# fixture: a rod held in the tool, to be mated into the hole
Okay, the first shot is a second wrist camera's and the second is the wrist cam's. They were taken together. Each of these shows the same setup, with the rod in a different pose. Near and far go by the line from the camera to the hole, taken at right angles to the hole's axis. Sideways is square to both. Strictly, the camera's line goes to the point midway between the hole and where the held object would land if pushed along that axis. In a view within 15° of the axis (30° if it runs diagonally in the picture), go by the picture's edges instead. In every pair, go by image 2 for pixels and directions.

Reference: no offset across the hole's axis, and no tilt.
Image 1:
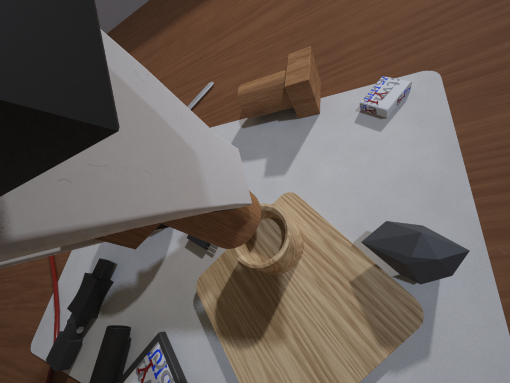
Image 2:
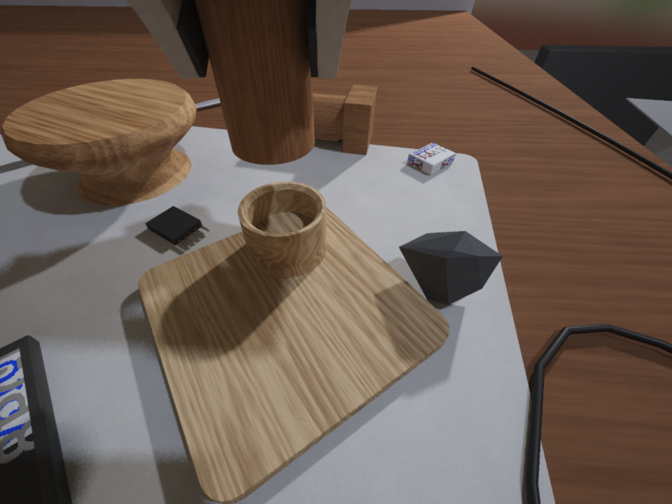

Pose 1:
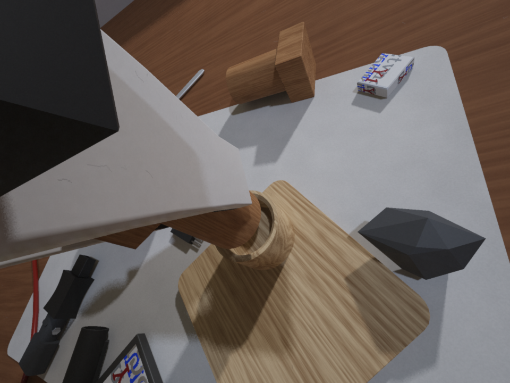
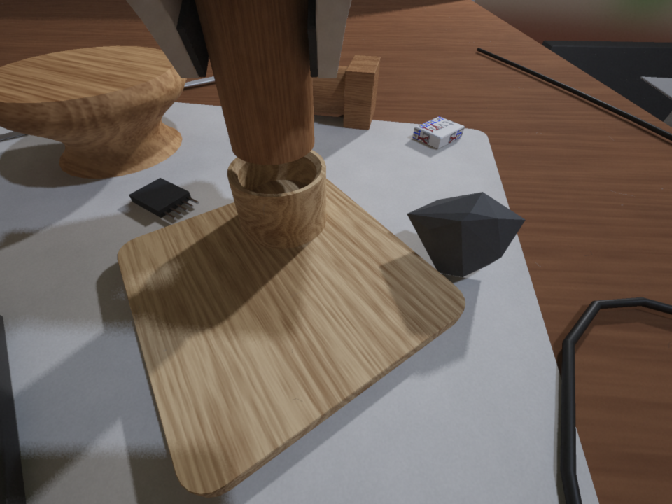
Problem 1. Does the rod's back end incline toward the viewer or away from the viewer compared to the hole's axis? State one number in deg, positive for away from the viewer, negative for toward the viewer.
0
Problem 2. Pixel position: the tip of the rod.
x=273, y=143
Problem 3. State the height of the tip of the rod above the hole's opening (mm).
10.0

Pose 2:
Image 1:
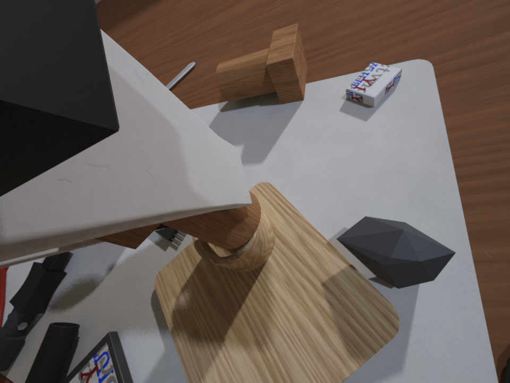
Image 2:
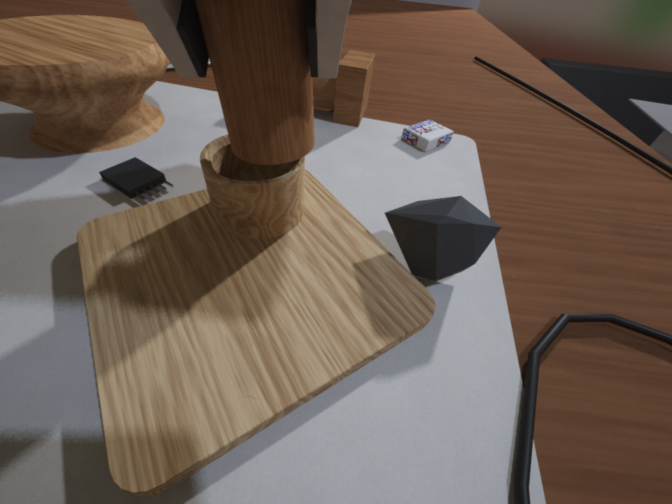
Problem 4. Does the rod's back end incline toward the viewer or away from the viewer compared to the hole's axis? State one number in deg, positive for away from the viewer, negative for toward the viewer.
1
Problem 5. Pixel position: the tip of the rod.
x=273, y=143
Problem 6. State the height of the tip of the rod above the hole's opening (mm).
4.6

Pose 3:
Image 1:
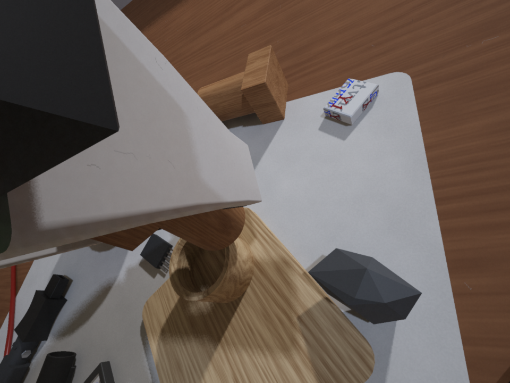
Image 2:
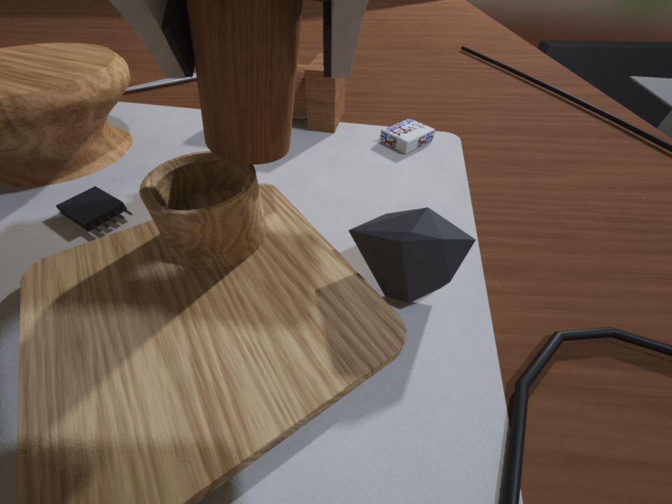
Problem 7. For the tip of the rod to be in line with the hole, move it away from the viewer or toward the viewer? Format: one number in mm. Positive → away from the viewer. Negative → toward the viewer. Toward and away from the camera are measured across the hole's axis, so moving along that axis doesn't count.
-9.5
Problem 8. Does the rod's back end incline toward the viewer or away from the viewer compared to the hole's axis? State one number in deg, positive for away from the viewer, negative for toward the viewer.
-5
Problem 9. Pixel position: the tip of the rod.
x=248, y=141
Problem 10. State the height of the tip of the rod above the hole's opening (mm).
5.4

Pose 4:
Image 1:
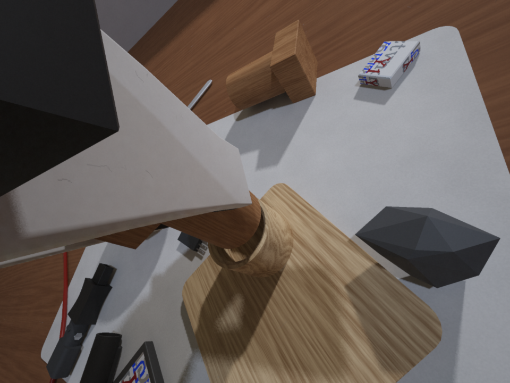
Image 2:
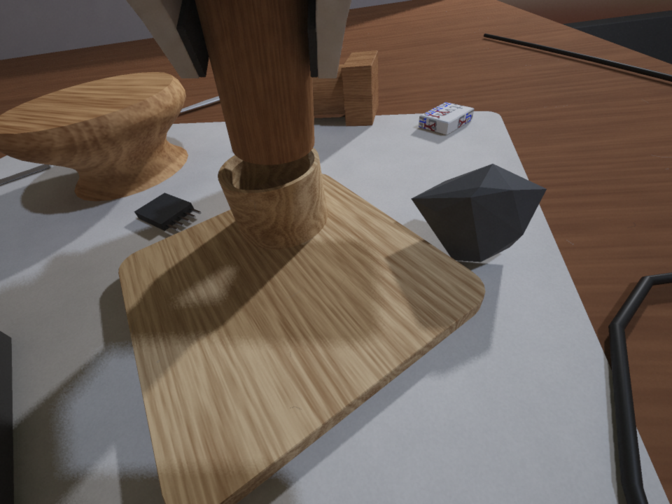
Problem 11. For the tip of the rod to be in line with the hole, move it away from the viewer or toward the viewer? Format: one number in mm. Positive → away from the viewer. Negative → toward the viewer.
-2.3
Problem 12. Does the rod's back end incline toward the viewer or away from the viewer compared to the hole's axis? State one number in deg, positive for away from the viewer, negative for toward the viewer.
-4
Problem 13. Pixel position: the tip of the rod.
x=273, y=143
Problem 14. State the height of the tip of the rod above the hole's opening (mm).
6.2

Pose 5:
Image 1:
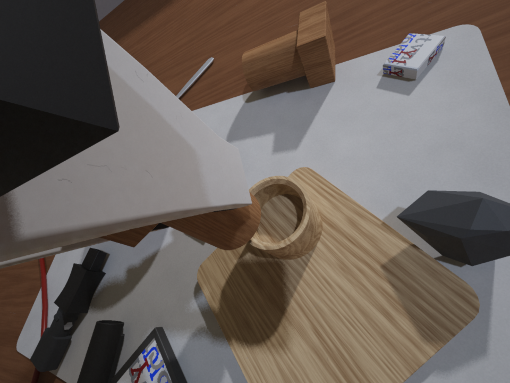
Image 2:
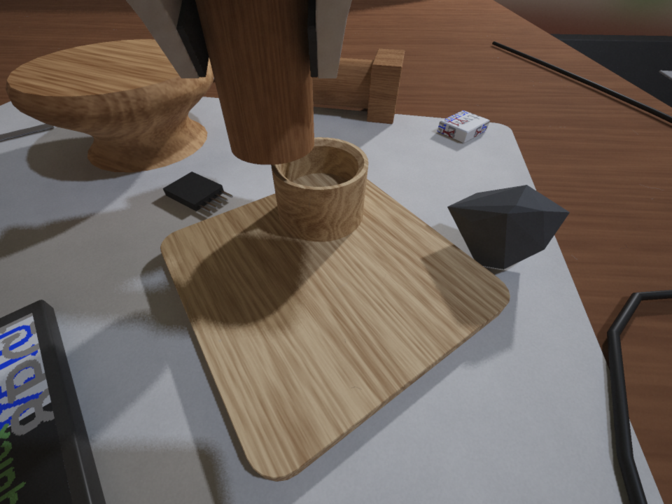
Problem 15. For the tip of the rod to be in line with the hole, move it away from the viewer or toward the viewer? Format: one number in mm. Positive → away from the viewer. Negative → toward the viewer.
1.5
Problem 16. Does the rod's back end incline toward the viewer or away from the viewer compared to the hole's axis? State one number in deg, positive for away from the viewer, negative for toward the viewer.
2
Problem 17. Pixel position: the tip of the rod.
x=273, y=144
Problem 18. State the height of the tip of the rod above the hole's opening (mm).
8.7
